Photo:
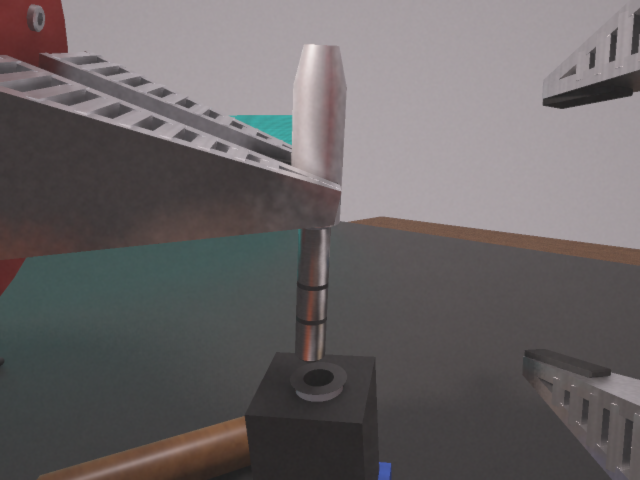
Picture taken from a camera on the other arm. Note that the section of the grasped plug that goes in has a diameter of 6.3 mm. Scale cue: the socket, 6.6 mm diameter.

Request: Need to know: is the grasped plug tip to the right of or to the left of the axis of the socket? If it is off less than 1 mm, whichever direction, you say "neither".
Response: left
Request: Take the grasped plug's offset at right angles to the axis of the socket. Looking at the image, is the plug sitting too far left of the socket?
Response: Yes
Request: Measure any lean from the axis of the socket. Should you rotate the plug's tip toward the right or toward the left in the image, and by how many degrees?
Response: Toward the right, 6°
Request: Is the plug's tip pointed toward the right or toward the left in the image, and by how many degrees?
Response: Toward the left, 6°
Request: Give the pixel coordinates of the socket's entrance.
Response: (318, 377)
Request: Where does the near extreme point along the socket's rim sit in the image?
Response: (319, 386)
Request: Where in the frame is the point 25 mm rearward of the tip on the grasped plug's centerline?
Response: (314, 244)
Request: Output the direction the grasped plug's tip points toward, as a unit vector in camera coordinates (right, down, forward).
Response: [-0.04, 0.95, 0.32]
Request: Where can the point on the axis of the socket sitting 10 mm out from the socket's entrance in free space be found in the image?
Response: (315, 336)
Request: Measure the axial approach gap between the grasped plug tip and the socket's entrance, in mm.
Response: 5.7 mm
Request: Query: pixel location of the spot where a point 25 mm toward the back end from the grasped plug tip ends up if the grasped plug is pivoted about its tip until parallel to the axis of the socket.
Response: (300, 245)
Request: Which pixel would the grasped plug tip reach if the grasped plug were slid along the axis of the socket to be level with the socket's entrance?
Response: (311, 380)
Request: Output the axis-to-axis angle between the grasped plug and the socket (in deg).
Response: 6 degrees
